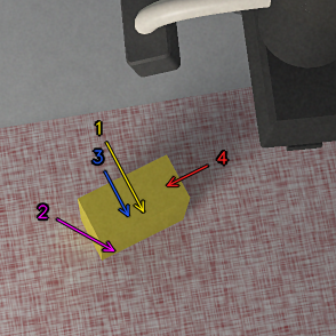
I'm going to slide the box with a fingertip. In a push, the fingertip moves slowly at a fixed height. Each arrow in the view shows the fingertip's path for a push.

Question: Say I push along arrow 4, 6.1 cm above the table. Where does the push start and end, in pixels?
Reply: From (207, 165) to (167, 185)

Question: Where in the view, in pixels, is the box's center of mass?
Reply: (133, 209)

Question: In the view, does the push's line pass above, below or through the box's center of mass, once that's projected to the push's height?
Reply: Through it

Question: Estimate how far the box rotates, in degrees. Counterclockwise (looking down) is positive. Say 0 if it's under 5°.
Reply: 0
